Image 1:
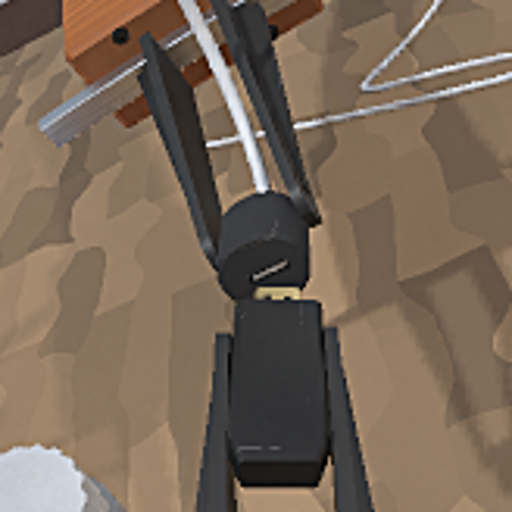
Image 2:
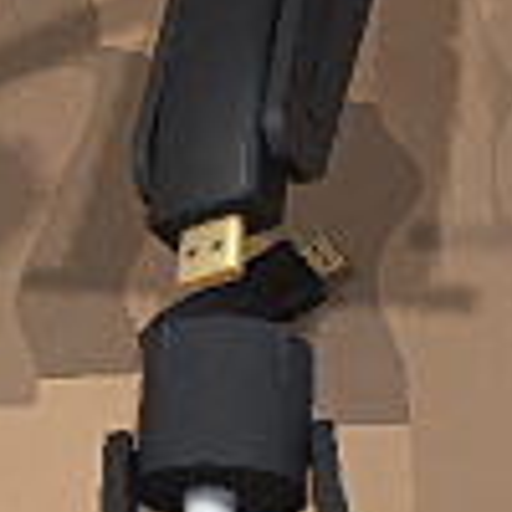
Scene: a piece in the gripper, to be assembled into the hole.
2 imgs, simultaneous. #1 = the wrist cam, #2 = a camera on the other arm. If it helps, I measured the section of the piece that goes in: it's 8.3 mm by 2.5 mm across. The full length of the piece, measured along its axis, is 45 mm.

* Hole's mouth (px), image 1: (269, 273)
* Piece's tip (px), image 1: (277, 292)
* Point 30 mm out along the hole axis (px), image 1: (270, 375)
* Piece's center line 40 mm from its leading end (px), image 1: (279, 450)
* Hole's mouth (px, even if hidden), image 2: (221, 351)
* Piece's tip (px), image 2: (208, 281)
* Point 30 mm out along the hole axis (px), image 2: (239, 124)
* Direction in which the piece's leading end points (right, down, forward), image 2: [-0.05, 0.90, -0.43]
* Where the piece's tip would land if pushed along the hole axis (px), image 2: (203, 349)
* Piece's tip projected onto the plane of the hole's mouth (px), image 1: (277, 267)
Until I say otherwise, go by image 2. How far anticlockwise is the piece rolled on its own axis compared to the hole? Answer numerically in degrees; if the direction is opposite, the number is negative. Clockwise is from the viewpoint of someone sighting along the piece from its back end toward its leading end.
-30
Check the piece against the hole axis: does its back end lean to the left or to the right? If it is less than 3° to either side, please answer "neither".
neither
